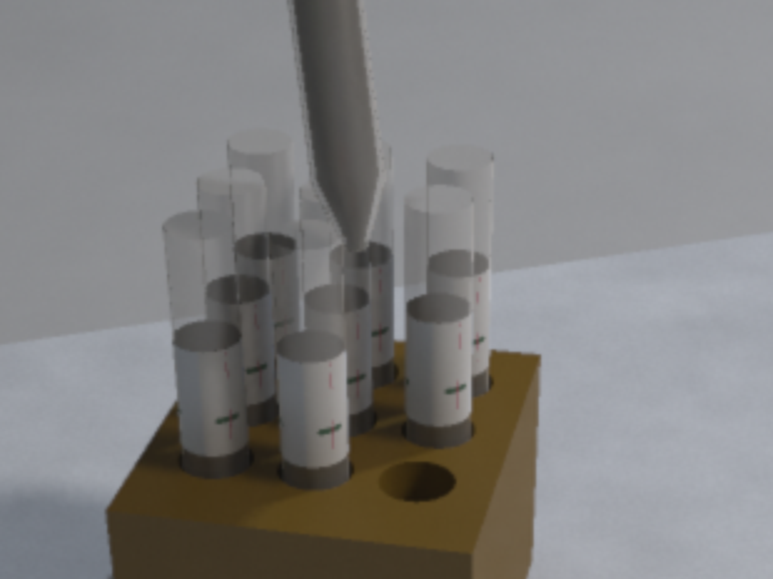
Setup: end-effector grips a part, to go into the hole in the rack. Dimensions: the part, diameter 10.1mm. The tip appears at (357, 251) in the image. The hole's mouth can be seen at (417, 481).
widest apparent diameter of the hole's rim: 78 px
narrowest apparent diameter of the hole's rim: 41 px
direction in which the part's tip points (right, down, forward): [0.13, 0.98, 0.12]
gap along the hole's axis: 39.9 mm
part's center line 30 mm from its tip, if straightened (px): (352, 29)
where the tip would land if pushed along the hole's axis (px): (363, 501)
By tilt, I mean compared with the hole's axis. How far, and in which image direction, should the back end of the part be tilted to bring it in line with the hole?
6.6° to the right
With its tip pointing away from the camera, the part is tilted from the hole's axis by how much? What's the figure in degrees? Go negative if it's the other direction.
-29.6
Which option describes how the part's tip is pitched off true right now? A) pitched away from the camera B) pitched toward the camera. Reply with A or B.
B
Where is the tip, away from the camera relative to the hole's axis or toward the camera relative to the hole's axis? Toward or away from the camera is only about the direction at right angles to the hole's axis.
toward
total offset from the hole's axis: 9.8 mm
